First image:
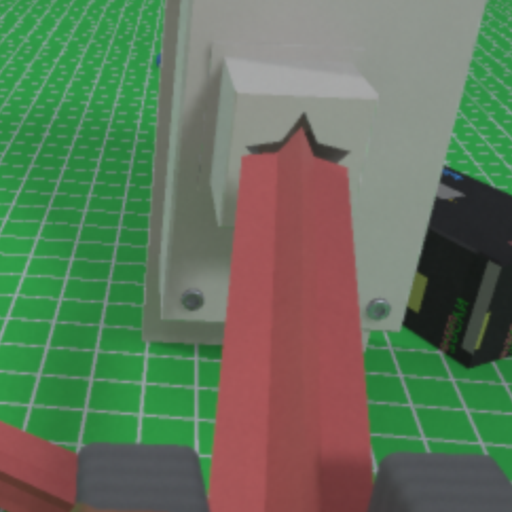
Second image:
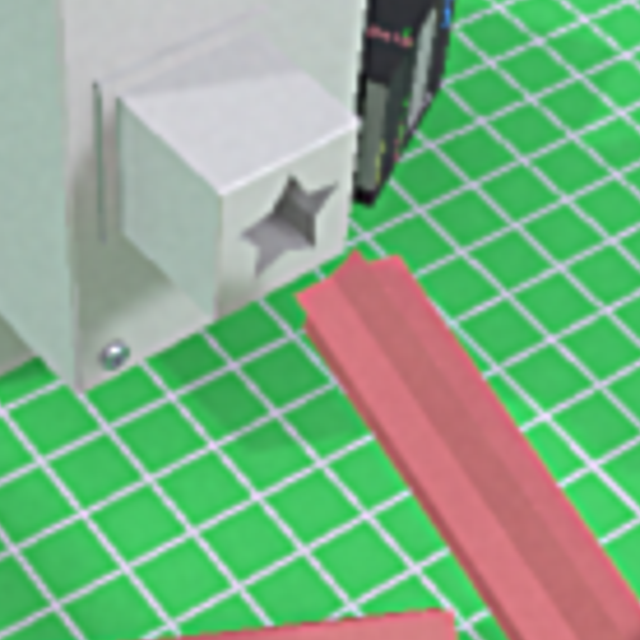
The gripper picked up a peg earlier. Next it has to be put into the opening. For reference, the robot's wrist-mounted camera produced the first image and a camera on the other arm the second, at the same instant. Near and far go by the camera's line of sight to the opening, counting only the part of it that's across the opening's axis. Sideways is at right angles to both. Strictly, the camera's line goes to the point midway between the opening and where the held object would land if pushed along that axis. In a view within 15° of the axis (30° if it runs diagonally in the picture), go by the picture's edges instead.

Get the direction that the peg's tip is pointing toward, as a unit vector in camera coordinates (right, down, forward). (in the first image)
[0.17, -0.66, 0.73]

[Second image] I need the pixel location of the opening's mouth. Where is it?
(287, 224)

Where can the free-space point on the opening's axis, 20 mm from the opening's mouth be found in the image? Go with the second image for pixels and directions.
(400, 330)

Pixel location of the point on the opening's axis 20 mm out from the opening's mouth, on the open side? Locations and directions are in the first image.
(320, 221)

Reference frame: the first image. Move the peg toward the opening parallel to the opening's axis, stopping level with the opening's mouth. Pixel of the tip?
(277, 142)

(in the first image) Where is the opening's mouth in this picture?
(295, 165)

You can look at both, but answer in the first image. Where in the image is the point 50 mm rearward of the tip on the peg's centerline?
(287, 473)

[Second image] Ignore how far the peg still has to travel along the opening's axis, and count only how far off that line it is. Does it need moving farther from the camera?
Yes.

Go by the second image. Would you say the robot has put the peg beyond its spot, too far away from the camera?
No

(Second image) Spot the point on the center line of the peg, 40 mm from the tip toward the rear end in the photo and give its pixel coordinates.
(543, 581)

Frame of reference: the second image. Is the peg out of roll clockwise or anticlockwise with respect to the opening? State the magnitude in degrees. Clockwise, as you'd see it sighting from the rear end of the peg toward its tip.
clockwise, 1°

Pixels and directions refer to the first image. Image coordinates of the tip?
(291, 176)

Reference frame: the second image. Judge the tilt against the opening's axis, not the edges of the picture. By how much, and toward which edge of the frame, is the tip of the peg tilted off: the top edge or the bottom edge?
12° toward the top edge

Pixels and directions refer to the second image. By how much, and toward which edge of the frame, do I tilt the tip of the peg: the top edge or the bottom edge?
12° toward the bottom edge

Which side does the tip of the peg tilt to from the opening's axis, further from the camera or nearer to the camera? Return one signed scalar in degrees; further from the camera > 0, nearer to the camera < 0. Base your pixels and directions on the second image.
-4

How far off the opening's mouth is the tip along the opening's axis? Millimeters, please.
13.4 mm

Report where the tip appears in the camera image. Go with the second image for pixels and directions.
(343, 286)

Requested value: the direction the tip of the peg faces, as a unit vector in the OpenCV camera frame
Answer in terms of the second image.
[-0.51, -0.80, 0.32]

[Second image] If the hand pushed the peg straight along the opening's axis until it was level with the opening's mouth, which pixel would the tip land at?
(267, 215)
